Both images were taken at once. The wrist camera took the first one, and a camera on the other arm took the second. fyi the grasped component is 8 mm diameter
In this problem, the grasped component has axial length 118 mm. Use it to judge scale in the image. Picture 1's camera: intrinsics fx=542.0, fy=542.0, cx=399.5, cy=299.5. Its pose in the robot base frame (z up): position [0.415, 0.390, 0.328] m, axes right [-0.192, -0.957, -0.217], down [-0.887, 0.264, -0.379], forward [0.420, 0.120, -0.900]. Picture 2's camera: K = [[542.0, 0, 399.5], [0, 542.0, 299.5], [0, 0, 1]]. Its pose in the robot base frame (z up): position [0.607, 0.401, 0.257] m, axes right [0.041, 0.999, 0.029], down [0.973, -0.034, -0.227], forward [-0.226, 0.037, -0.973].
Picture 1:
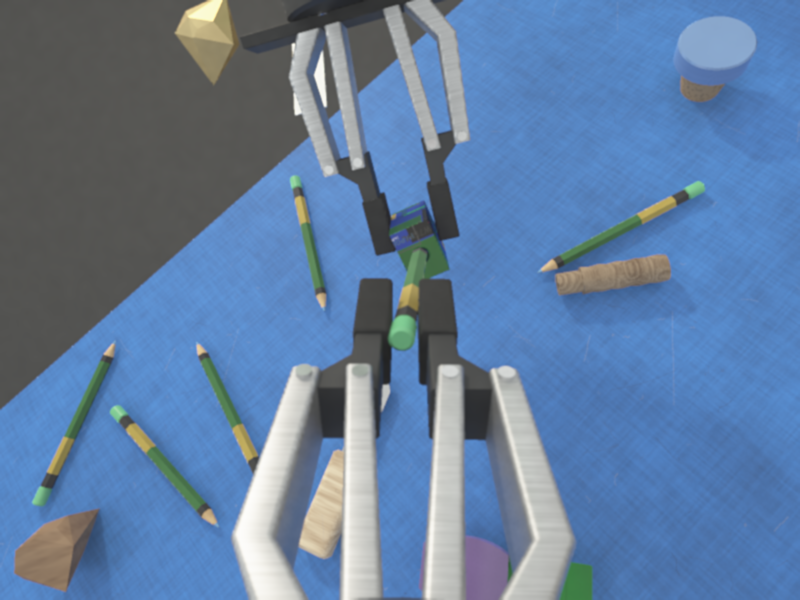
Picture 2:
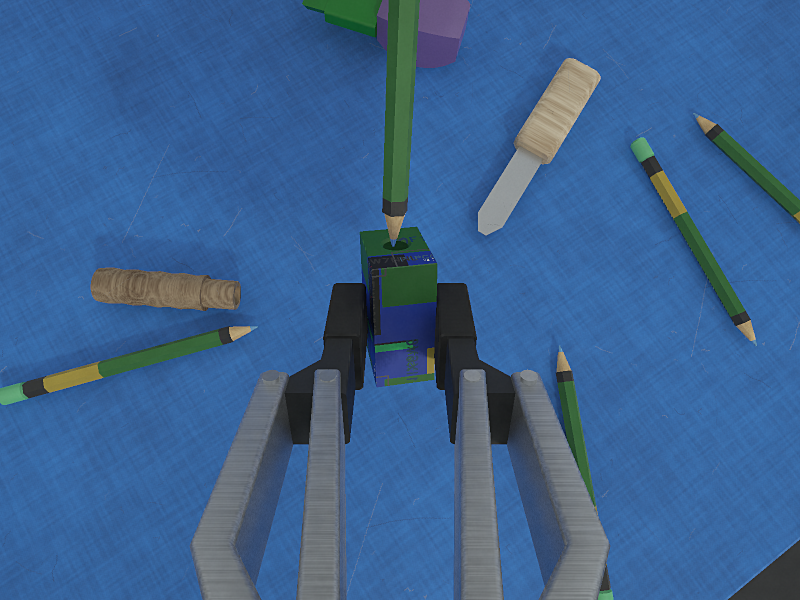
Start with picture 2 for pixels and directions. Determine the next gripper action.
Swing the grasped component's rear end 3° left and 4° away from the camera, pivoting on its leading end. Move the grasped component 1 mm right and 4 mm away from the camera. Then slide it straight in.
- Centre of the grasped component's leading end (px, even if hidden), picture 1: [420, 249]
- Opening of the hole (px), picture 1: [421, 256]
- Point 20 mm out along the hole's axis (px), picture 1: [422, 269]
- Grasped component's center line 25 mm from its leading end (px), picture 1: [418, 262]
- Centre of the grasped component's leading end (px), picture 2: [393, 246]
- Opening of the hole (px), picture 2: [395, 243]
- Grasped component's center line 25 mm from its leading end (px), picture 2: [396, 172]
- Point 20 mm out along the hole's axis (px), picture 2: [394, 185]
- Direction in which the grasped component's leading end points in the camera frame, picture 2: [-0.05, 0.82, 0.58]
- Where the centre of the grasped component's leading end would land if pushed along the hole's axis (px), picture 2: [393, 248]
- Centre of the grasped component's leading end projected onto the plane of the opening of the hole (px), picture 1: [420, 249]
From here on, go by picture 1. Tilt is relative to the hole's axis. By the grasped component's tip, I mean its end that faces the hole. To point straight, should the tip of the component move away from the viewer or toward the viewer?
toward
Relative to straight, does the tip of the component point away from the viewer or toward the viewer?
away
